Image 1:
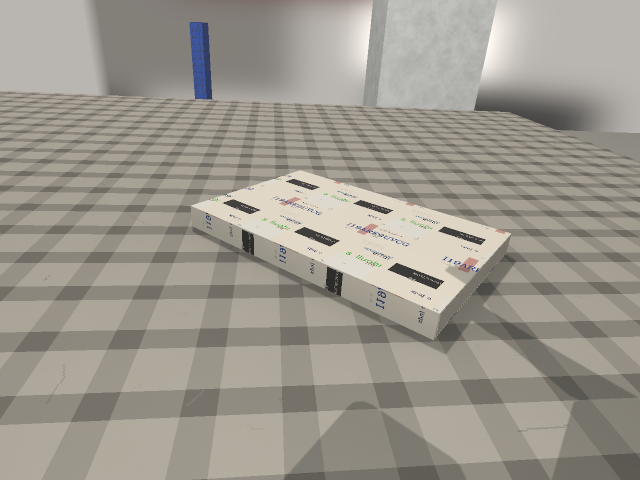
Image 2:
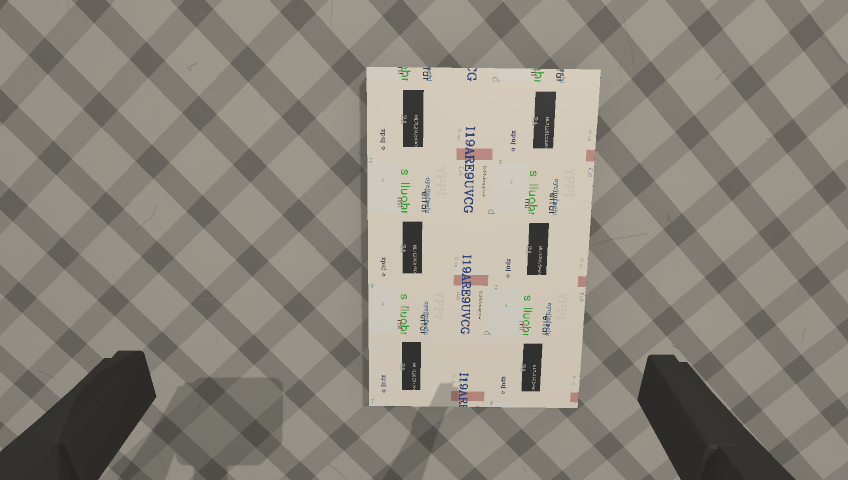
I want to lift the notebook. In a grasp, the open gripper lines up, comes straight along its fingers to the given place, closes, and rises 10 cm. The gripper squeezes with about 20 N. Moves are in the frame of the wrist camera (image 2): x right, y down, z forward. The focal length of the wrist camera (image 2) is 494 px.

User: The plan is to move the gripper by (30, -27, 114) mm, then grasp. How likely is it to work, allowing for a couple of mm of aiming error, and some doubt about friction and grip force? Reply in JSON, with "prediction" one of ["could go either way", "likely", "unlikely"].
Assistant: {"prediction": "likely"}
